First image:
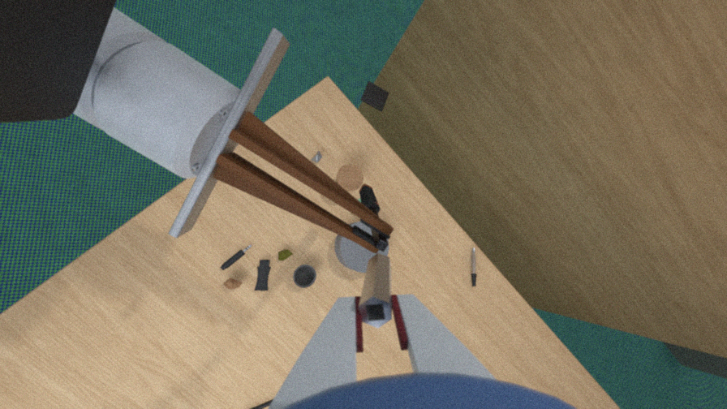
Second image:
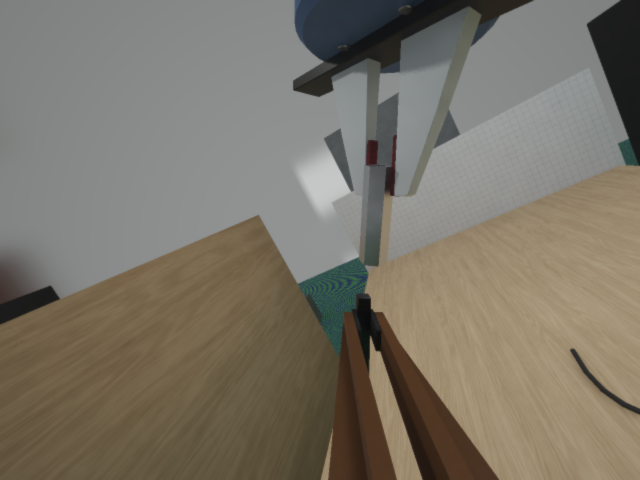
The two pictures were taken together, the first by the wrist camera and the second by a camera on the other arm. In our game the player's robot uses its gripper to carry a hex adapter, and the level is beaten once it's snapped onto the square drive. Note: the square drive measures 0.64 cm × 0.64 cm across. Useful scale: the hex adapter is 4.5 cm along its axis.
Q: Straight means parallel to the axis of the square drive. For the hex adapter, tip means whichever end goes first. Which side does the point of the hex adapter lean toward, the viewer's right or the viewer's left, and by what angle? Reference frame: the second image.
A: The viewer's left, 2°

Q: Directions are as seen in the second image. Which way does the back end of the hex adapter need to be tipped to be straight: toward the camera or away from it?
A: The back end needs to be tipped away from the camera.

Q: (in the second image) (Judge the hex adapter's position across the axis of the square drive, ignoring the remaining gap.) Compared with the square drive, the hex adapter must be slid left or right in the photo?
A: Left

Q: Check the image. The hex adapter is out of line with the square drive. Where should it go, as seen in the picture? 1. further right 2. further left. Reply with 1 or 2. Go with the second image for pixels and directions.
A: 2
